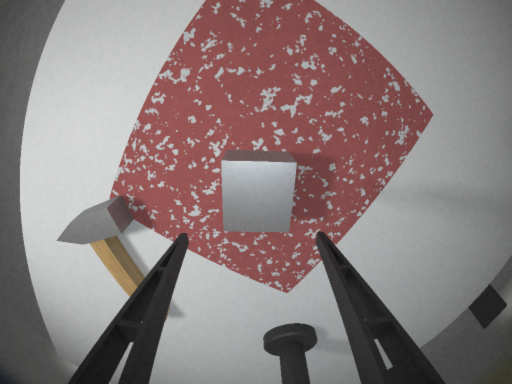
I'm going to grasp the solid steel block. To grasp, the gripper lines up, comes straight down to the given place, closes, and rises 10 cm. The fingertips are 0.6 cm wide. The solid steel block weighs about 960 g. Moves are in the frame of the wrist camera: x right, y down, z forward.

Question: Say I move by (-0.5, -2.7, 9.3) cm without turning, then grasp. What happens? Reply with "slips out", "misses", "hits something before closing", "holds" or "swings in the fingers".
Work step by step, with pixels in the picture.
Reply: Open fingertips: (213, 187) and (283, 187)
Their height above the table: 1.1 cm
Way in: a finger hits the solid steel block at (291, 202).
Answer: hits something before closing

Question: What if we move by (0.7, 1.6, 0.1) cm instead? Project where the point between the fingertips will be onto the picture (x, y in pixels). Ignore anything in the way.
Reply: (267, 269)

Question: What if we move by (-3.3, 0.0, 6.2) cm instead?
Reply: (210, 221)

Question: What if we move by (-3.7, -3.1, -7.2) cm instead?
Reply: (66, 150)
